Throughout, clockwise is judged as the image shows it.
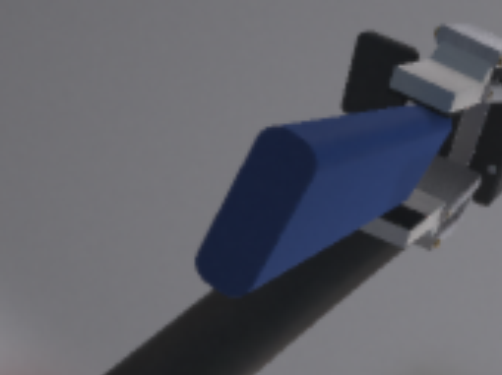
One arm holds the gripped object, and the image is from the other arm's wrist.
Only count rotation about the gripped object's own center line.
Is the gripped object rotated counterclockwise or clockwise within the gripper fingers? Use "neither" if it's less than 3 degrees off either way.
Clockwise
